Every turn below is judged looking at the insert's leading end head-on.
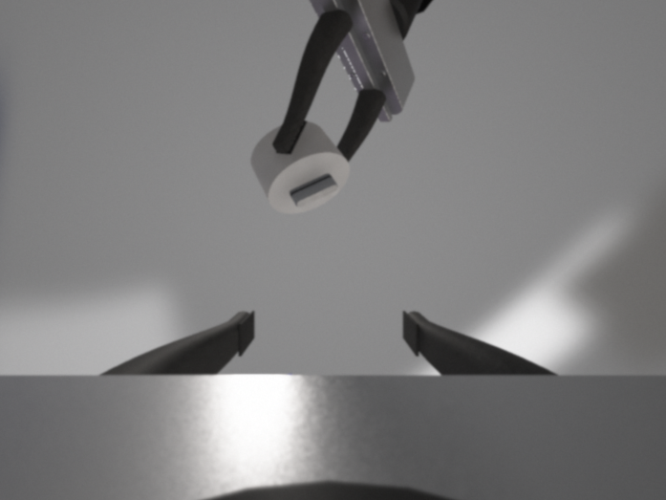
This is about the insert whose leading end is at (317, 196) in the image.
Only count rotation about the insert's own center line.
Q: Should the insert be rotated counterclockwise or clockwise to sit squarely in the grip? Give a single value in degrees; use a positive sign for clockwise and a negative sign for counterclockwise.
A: -19
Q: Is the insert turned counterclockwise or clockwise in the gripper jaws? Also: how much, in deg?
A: 19° clockwise
